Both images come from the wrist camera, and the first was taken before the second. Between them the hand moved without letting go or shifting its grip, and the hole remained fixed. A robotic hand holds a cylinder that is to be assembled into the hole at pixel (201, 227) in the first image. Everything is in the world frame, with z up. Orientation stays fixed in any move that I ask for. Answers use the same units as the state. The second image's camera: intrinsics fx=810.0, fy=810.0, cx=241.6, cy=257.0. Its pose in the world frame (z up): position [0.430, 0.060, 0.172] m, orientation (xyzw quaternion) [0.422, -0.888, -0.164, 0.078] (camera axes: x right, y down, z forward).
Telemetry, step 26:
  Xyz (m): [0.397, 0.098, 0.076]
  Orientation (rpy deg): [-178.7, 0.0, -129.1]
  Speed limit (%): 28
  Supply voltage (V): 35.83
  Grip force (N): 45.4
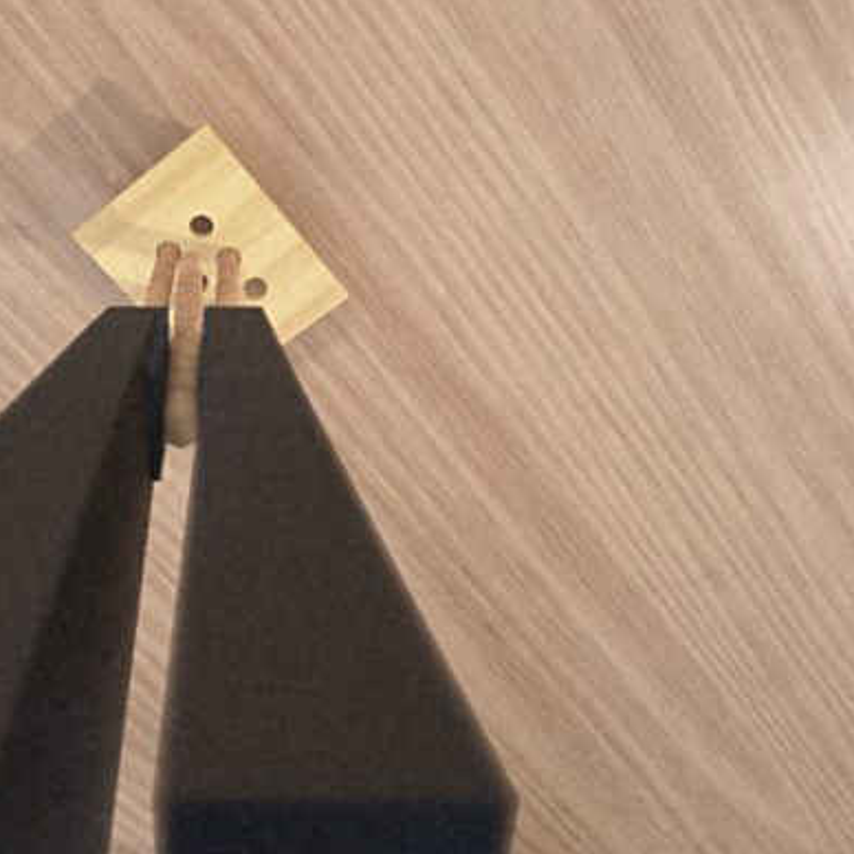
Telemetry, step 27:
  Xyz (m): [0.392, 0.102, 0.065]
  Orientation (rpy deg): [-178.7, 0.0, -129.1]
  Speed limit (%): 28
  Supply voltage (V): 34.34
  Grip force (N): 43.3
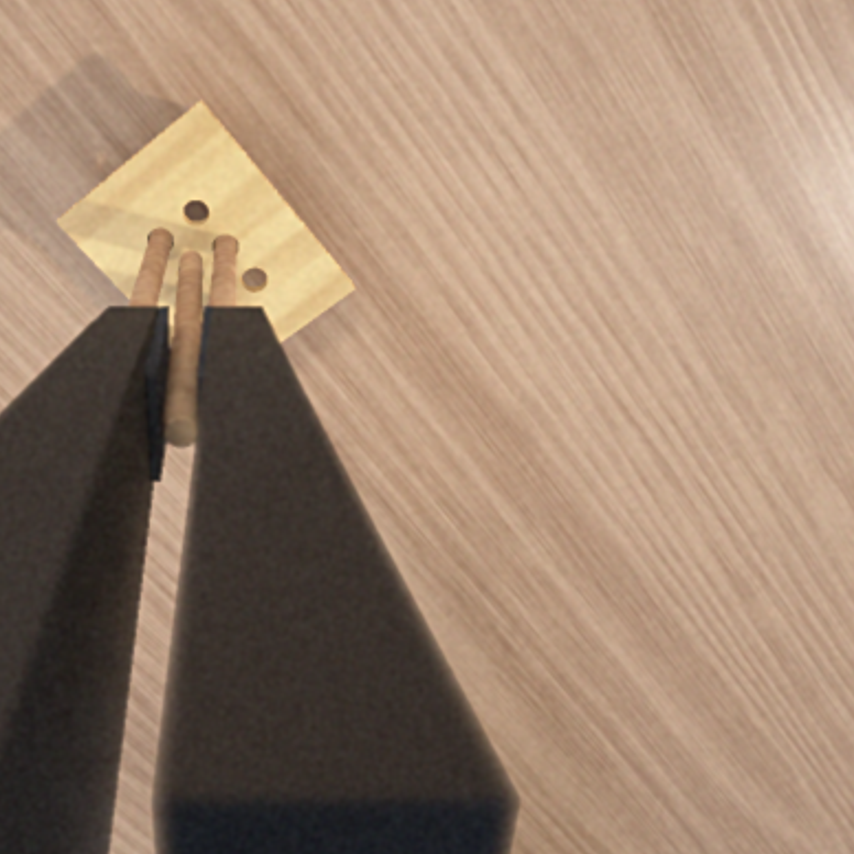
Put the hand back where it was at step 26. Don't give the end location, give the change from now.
[0.005, -0.004, 0.011]
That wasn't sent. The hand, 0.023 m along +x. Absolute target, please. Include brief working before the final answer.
Now at [0.392, 0.102, 0.065]
Move by [0.023, 0.000, 0.000]
x: 0.392 + 0.023 = 0.415
y: 0.102 + 0.000 = 0.102
z: 0.065 + 0.000 = 0.065
Answer: [0.415, 0.102, 0.065]
